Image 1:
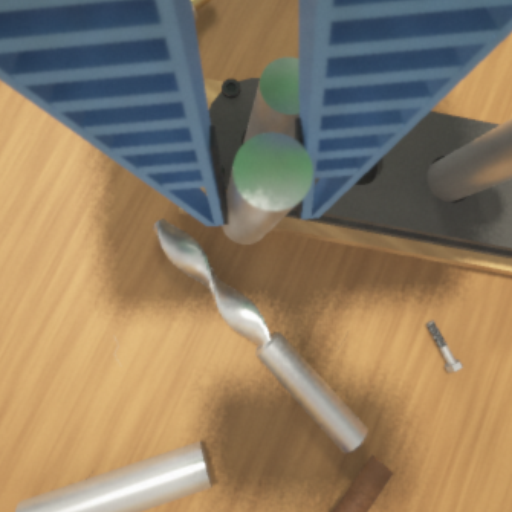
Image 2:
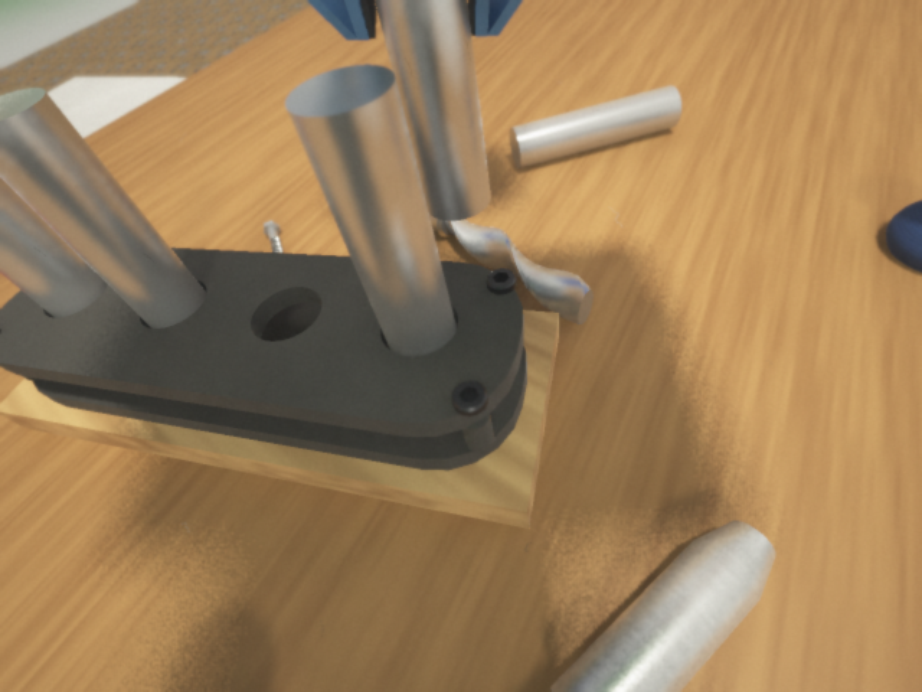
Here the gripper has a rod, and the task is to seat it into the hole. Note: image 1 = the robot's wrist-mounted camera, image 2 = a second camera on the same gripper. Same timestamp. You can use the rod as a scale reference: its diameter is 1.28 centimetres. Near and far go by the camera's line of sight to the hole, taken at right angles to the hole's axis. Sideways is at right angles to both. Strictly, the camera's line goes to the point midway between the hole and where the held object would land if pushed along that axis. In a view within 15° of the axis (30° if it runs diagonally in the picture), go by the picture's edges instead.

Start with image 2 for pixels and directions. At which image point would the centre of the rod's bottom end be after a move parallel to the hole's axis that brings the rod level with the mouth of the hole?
(464, 236)

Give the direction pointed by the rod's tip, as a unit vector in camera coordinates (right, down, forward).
[0.15, 0.62, 0.77]

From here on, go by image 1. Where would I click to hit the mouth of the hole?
(359, 161)

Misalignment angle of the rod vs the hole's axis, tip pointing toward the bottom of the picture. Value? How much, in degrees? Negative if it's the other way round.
0

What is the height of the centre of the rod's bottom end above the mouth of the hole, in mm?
8.7 mm

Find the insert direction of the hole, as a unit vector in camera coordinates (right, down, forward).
[-0.07, 0.17, 0.98]

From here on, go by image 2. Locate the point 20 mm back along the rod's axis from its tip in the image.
(438, 93)

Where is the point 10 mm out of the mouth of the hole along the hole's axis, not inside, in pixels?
(261, 274)

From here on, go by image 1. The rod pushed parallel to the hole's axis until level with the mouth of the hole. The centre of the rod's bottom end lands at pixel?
(243, 224)

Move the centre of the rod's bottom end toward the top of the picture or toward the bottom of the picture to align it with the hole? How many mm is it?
Up, 19.0 mm

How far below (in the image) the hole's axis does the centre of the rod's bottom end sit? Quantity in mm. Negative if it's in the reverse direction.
19.0

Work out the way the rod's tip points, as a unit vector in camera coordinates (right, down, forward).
[-0.07, 0.17, 0.98]

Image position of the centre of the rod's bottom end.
(245, 220)

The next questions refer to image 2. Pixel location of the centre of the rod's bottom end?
(458, 200)

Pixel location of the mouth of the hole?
(286, 312)

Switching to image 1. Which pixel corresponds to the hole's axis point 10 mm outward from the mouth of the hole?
(370, 151)

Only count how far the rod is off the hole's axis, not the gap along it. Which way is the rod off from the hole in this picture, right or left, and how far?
Left, 33.8 mm

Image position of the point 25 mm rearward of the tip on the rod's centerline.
(255, 203)
